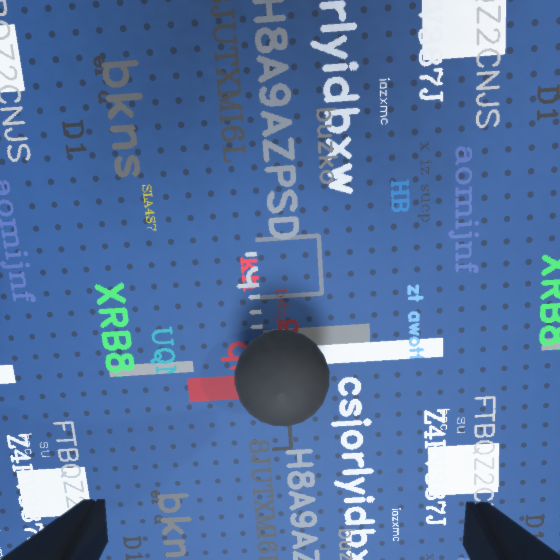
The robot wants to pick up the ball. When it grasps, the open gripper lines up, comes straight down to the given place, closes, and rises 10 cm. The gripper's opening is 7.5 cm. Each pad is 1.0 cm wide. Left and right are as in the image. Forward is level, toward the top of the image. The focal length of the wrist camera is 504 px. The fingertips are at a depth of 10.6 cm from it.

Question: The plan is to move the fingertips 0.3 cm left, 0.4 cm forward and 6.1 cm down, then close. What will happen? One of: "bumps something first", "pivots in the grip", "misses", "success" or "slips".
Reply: misses

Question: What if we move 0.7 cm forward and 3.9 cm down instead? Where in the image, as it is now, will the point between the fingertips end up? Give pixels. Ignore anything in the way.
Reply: (285, 407)

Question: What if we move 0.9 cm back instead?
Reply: (284, 558)
